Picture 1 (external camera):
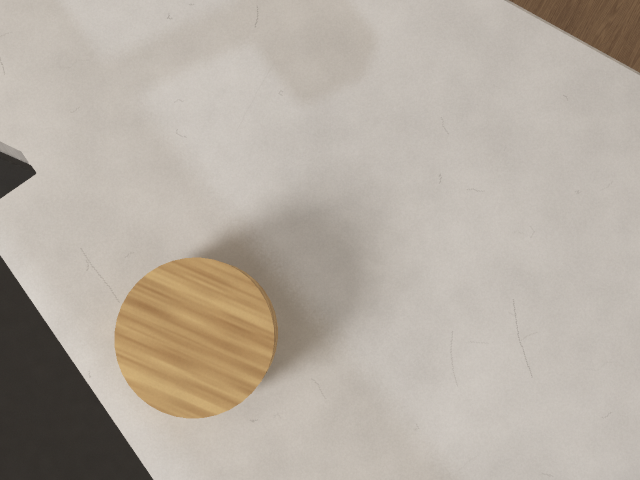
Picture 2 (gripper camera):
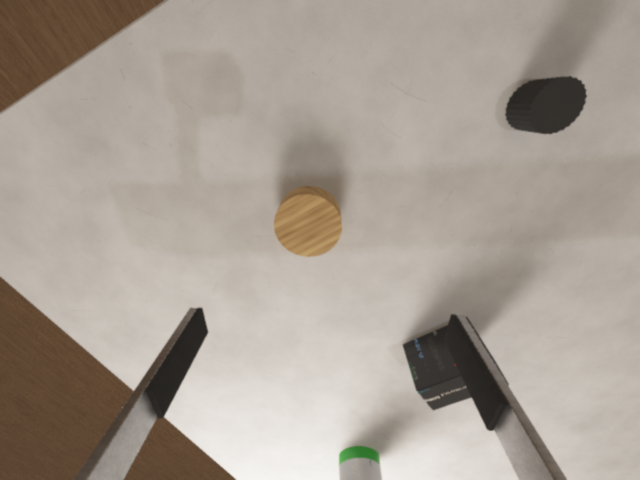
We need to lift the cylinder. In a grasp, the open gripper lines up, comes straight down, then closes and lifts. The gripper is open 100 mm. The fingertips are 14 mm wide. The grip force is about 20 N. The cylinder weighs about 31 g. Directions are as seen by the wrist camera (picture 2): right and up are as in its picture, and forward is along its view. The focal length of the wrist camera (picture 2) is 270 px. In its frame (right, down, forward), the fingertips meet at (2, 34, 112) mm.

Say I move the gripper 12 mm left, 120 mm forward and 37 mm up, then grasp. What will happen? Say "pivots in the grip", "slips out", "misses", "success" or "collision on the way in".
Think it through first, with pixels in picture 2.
Open fingertips: (250, 236) and (366, 238)
Their height above the table: 10 mm
Way in: clear.
The fingers overlap it by 12 mm from their tips.
Width at the pads: 50 mm
Once gripped, the pads press on it about 15° from head-on.
Weight: about 31 g
Center of mass: (308, 221), 15 mm horizontally from the middle of where it's gripped
The pads can hold that.
Answer: success

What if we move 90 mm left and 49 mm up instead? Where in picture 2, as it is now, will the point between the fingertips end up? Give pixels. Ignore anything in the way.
(108, 205)
